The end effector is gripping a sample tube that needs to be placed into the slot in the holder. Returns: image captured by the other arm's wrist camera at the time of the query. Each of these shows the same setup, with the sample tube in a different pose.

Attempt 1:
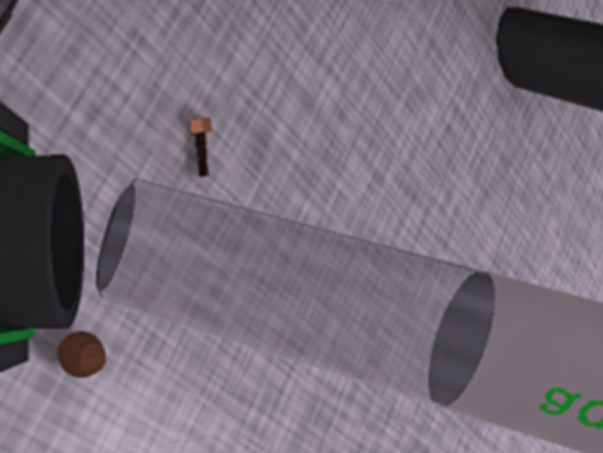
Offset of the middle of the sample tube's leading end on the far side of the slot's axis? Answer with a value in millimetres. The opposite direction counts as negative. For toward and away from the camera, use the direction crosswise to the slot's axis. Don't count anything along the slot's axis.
-2.6

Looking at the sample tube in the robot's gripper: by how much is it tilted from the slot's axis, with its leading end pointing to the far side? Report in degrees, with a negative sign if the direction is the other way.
4
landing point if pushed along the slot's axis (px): (64, 238)

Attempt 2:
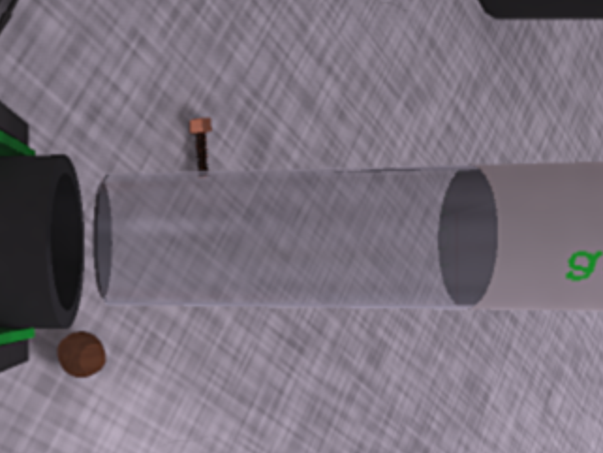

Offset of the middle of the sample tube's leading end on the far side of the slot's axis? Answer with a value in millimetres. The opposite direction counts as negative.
-6.5

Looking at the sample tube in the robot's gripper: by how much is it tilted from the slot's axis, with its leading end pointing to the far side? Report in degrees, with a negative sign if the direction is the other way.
0
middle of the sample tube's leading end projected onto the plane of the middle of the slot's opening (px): (60, 240)

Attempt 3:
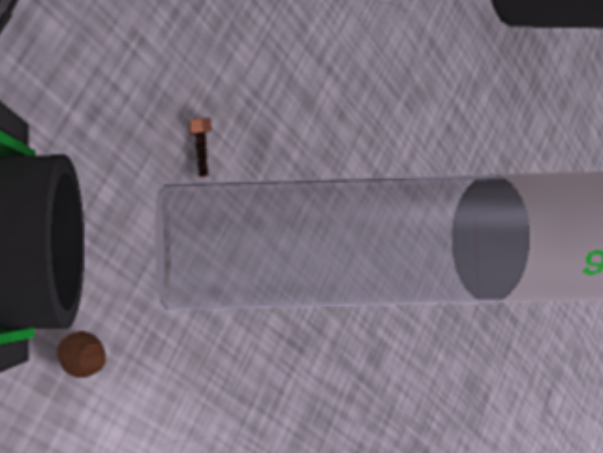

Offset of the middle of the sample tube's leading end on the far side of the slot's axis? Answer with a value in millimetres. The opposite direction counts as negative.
-1.5

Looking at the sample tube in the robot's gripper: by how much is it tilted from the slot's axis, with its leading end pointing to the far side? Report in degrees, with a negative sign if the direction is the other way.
-9
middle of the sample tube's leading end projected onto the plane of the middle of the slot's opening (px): (66, 248)

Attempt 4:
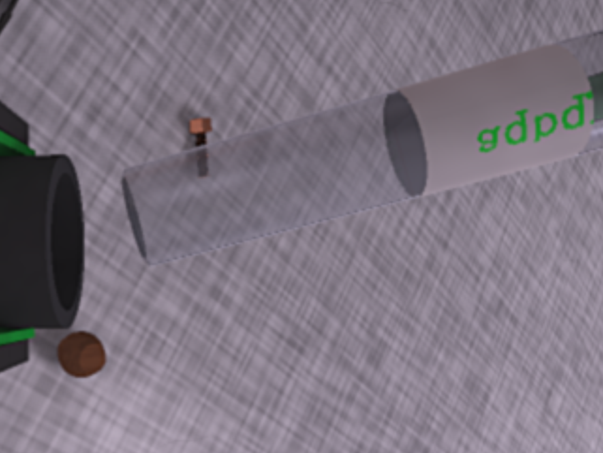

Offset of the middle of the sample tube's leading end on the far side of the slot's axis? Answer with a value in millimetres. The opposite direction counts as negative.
27.3

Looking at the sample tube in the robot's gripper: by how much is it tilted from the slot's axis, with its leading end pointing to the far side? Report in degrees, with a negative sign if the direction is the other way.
0
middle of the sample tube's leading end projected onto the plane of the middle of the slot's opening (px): (92, 219)

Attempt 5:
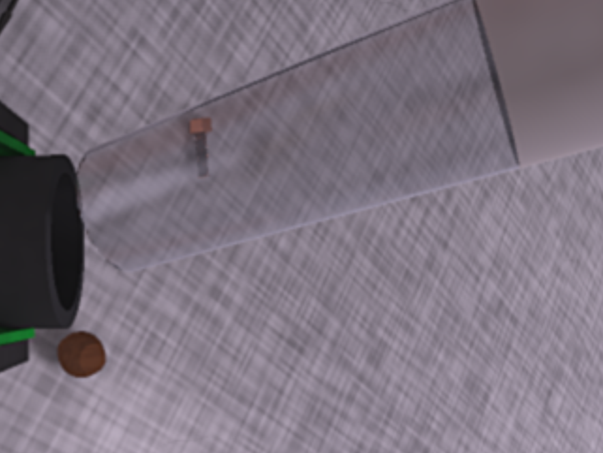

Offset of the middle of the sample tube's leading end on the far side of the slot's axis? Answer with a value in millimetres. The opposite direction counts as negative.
-5.0

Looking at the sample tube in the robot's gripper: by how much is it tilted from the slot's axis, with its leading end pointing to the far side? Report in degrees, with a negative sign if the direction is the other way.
23
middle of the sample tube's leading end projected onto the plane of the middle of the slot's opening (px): (61, 211)

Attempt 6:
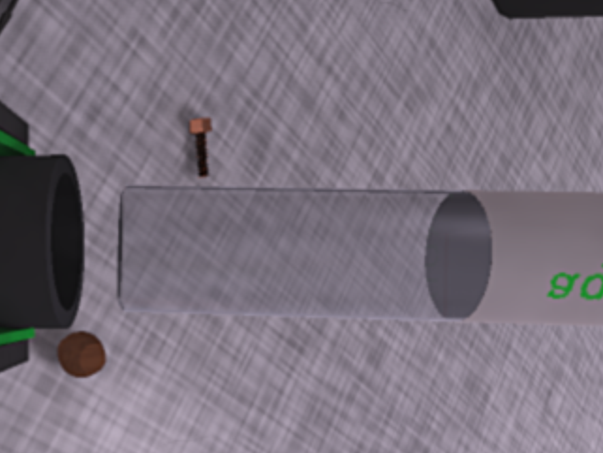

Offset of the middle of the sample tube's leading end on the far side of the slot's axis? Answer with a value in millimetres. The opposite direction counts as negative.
-2.8

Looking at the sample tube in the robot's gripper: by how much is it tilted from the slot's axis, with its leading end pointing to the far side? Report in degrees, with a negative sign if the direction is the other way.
-6
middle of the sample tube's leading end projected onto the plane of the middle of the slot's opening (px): (64, 248)

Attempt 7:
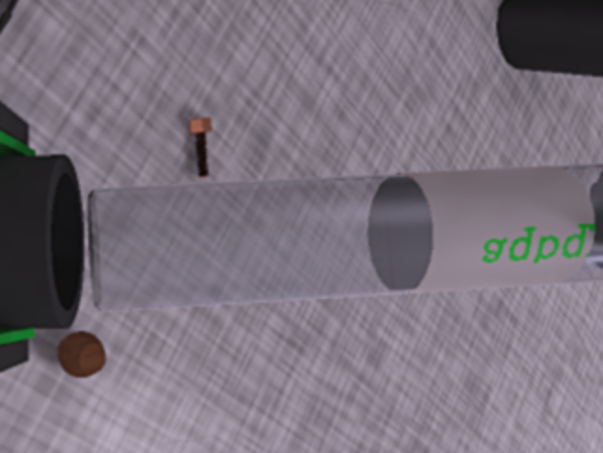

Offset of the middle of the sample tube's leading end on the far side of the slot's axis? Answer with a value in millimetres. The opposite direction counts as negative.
-1.2

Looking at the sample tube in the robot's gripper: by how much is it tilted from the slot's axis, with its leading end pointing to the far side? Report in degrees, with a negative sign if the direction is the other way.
-13
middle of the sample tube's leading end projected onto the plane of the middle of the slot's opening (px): (66, 251)
